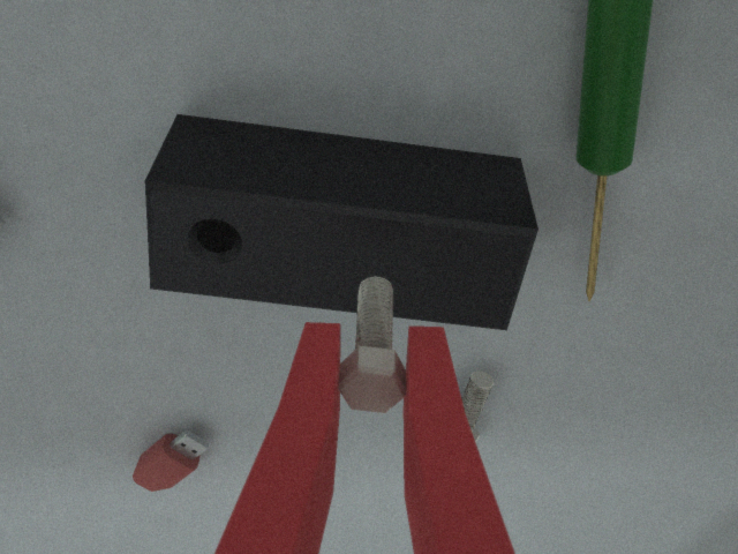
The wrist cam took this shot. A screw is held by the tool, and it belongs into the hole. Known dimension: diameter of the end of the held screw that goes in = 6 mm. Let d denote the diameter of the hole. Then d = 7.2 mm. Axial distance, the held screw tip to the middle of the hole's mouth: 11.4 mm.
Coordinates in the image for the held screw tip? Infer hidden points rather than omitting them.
(375, 289)

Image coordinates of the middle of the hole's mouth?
(214, 241)

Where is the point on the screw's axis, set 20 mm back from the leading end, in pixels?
(372, 372)

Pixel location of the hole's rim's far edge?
(213, 257)

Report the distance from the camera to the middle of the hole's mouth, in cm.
15.0 cm

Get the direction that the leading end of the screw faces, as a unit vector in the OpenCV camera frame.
[0.03, -0.62, 0.78]

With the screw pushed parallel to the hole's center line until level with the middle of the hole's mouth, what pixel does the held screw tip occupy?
(377, 250)

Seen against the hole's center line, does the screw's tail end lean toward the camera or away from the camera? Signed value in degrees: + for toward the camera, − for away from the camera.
-1.2

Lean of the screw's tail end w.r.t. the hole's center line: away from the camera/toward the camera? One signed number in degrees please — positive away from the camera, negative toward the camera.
1.2

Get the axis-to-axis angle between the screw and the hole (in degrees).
1.2 deg
